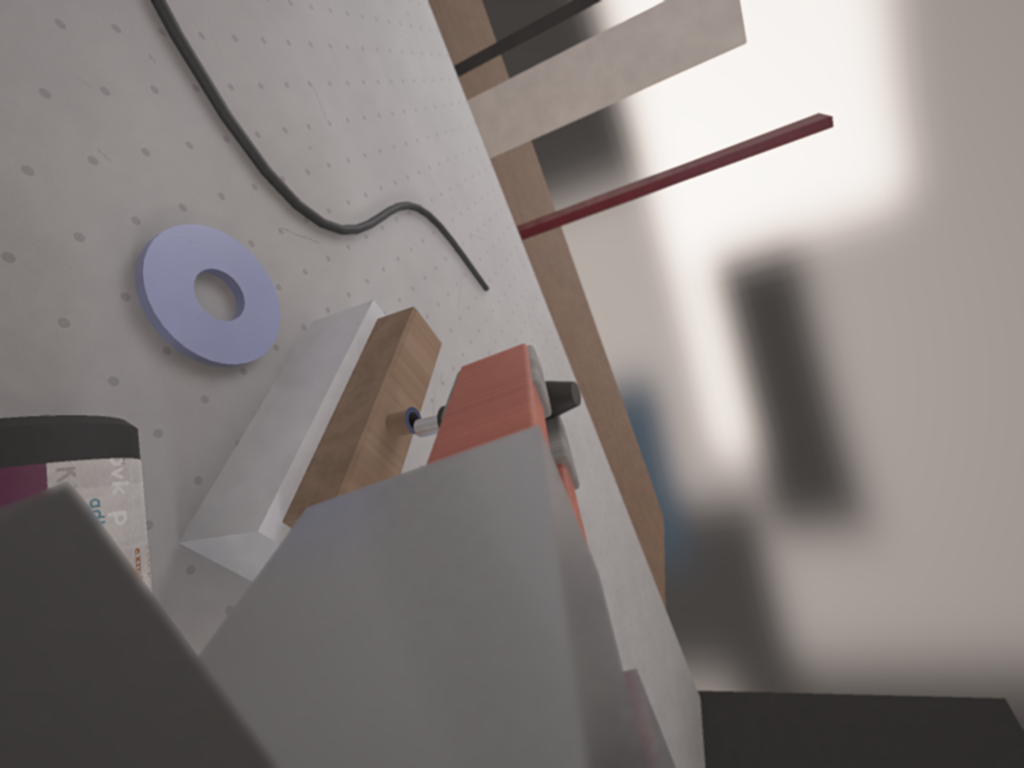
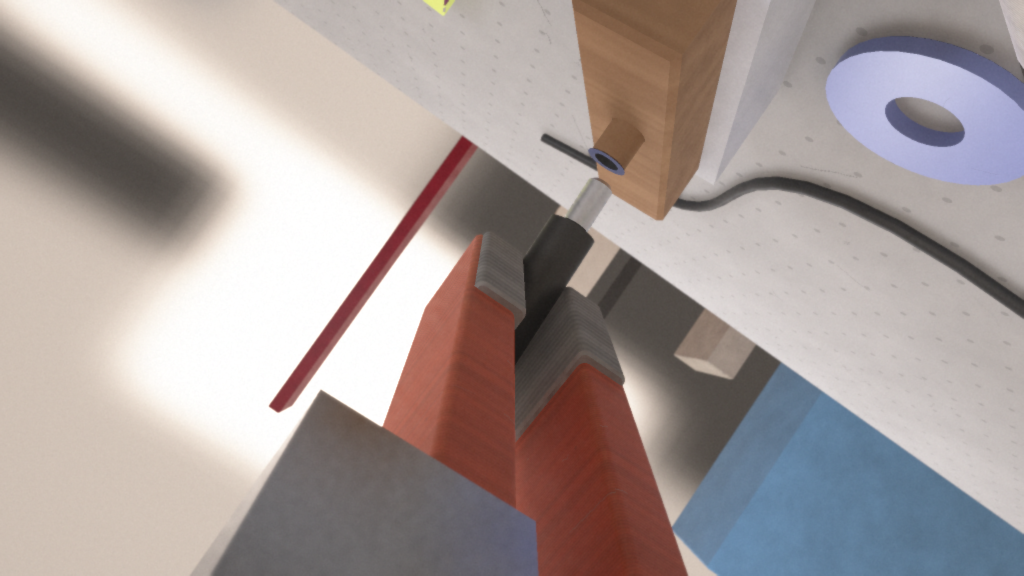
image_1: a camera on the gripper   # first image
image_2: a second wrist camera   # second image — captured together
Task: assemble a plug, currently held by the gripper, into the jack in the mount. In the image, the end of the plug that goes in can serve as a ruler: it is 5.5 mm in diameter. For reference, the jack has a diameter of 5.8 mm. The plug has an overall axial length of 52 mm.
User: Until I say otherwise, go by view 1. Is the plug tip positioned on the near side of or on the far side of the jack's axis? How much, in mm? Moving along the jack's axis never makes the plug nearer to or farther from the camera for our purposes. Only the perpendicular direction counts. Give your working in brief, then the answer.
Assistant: View 1: tip at (417, 428), jack at (413, 420)
View 2: tip at (602, 183), jack at (606, 161)
Let g be the gap along the axis, d the offset away from view 1's camera, and s the offset downward in view 1
s ≈ 2.8 mm
In view 1 it looks 0.6 mm out along the axis: 0.82 g + 0.57 d - 0.01 s = 0.6
In view 2 it looks 1.8 mm across the axis (right is positive): -0.52 d - 0.86 s = 1.8
Solving: g = 6.4 mm, d = -8.1 mm
=> Near side, 8.1 mm
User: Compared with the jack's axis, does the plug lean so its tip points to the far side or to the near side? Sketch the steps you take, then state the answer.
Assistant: If it were straight, the plug would be seen about 55° from end-on
It's seen about 52° from end-on
Its tail end leans 55 - 52 = 3° to the near side, so its tip points to the far side
=> Far side
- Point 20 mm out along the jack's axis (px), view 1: (466, 408)
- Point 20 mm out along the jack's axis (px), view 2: (552, 239)
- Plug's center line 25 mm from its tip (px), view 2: (534, 288)
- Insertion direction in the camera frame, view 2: [0.57, -0.82, 0.07]
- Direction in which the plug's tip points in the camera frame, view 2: [0.55, -0.83, 0.11]
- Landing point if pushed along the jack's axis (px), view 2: (620, 157)
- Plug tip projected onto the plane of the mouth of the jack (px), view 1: (400, 432)
